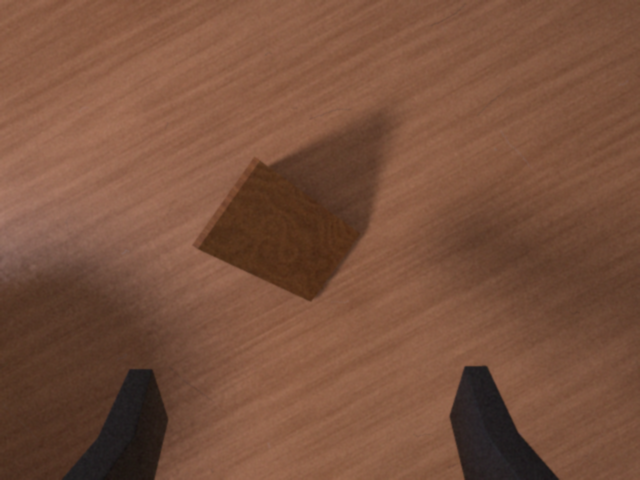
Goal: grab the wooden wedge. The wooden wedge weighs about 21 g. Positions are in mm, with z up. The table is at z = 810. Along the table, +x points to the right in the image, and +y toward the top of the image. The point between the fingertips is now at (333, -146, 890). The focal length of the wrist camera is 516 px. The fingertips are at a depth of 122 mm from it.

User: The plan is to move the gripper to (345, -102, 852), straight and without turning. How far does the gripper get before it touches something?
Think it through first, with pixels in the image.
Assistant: Path of the gripper's tip: (309, 394) to (348, 206)
Height above the table: 80 mm to 42 mm
After 53 mm, a finger hits the wooden wedge at (213, 248).
Answer: About 53 mm
